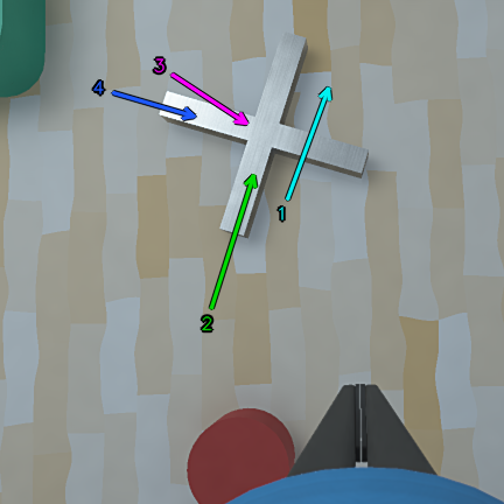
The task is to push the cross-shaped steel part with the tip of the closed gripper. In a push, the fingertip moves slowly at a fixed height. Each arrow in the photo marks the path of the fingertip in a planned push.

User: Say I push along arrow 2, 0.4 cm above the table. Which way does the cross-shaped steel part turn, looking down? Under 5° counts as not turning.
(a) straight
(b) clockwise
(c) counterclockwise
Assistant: a
